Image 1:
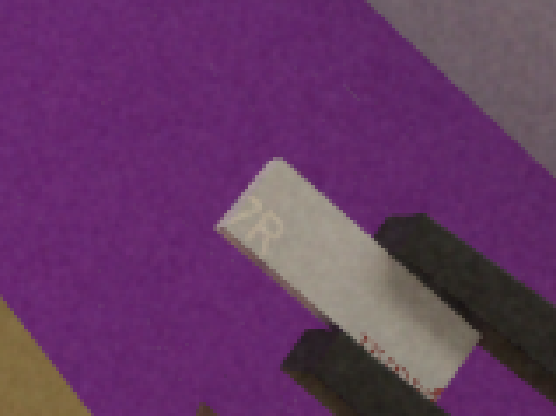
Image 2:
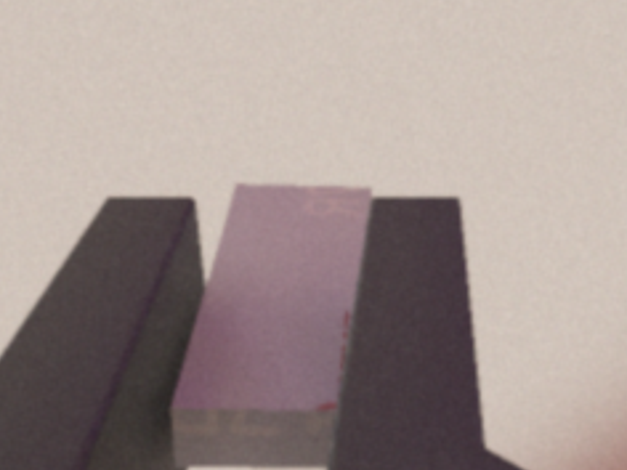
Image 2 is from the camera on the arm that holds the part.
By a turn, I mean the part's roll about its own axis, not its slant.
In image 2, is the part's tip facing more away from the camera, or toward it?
away

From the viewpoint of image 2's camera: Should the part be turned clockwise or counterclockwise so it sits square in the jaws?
counterclockwise

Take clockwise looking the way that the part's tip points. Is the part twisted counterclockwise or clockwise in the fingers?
clockwise
